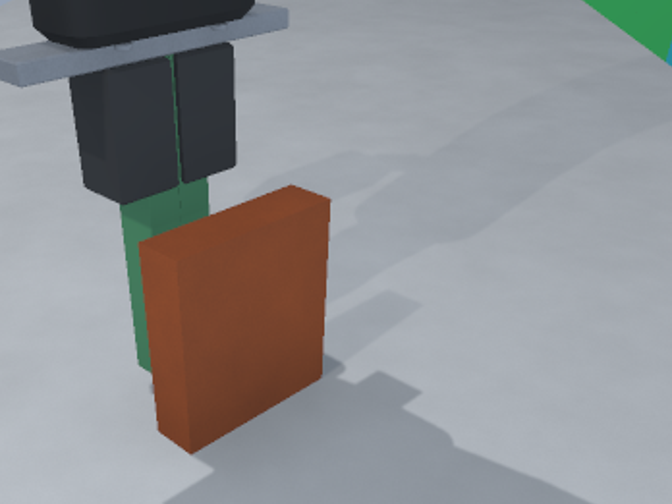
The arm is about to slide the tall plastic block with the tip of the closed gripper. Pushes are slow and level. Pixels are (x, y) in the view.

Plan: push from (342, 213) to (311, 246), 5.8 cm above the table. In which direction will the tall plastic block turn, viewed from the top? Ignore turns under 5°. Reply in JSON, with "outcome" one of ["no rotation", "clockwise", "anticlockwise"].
{"outcome": "clockwise"}
